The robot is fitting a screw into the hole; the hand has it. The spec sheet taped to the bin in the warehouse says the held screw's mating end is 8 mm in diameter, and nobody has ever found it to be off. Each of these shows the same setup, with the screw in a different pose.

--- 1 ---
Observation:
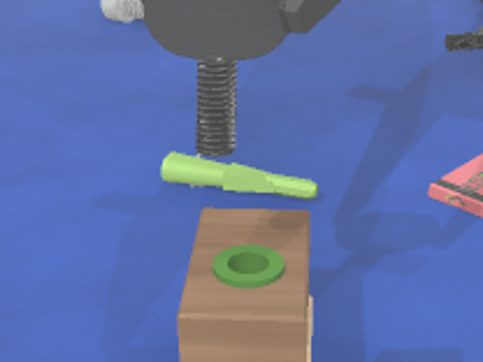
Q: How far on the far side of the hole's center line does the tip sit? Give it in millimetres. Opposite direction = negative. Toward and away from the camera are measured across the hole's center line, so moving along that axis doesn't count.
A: -3.3
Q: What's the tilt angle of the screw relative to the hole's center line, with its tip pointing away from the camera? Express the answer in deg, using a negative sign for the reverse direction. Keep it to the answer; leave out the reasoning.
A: -5
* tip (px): (215, 150)

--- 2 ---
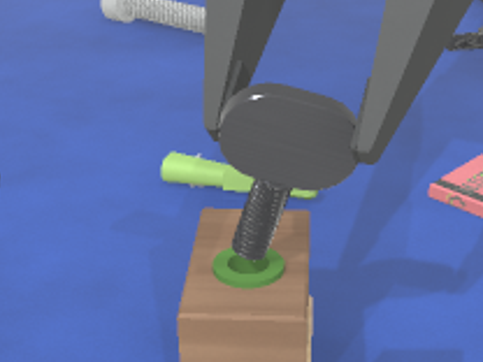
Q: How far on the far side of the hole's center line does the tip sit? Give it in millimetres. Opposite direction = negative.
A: -0.2
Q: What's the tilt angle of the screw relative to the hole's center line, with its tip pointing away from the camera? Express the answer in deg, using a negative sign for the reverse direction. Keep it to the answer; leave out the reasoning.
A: 9
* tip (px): (248, 248)

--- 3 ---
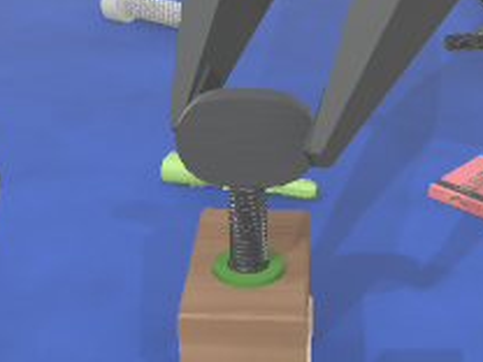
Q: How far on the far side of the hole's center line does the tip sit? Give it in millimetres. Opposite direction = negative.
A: 0.0
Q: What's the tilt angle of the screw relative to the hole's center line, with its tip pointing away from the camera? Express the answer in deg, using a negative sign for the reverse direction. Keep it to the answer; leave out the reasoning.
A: 0
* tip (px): (248, 262)

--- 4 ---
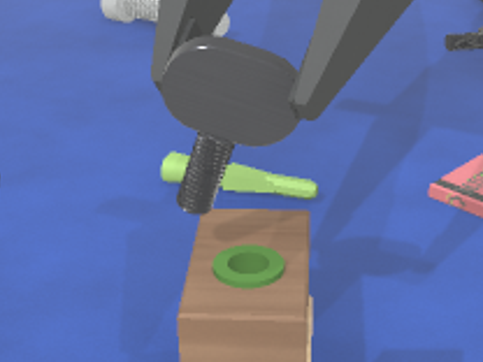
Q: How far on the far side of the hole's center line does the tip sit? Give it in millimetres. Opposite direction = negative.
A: 5.8
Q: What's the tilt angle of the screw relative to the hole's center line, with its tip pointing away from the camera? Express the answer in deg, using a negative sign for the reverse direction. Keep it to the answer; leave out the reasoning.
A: 10
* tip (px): (193, 203)

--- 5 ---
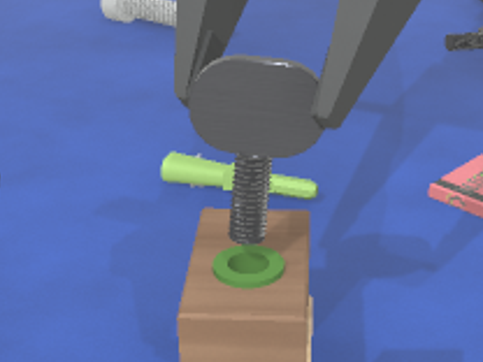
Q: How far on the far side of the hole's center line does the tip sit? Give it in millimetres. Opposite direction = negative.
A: 1.4
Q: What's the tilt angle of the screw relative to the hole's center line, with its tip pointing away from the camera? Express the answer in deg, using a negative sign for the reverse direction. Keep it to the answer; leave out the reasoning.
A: -7
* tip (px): (246, 238)

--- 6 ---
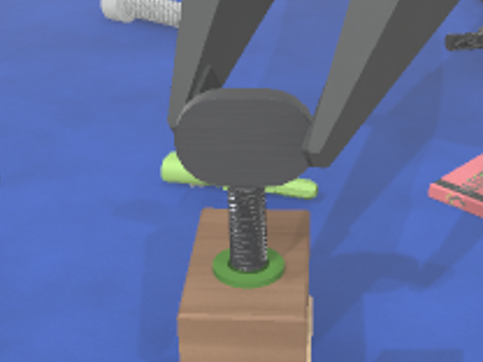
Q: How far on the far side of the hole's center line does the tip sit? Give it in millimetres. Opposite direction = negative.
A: 0.1
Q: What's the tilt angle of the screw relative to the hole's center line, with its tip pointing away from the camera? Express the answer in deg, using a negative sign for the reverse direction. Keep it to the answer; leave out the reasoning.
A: 0
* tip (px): (248, 262)

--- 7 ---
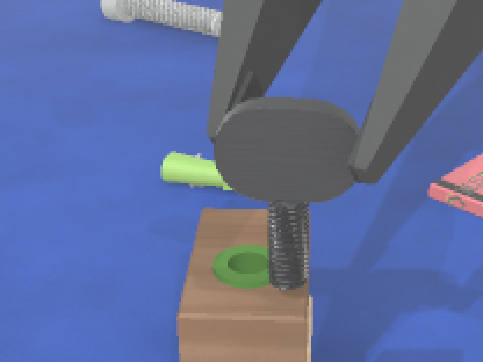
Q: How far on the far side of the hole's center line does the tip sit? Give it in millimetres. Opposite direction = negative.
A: -10.4
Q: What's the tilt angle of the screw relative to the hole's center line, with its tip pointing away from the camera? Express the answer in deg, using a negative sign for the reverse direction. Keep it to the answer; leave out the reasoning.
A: 0
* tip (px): (288, 280)

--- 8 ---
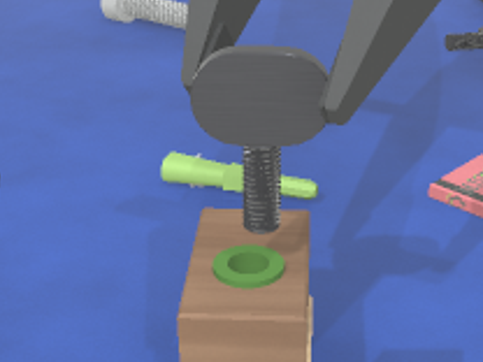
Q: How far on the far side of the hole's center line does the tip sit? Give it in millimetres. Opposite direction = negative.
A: 1.6
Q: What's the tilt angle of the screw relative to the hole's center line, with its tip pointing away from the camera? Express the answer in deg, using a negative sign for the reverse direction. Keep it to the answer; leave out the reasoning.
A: -2
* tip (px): (261, 225)
